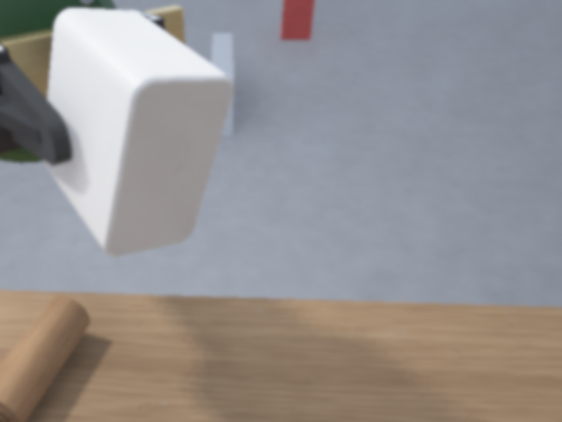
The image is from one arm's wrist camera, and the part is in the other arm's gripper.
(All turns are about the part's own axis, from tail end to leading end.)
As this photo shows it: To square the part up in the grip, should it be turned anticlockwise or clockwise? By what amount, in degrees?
Anticlockwise, 12°
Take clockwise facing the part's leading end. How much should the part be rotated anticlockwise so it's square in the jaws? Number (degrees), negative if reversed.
+12
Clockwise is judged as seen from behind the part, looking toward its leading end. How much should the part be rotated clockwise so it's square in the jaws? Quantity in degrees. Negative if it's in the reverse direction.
+12
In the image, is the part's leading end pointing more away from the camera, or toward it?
Toward
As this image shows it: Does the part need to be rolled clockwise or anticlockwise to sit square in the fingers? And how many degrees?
Anticlockwise, 12°
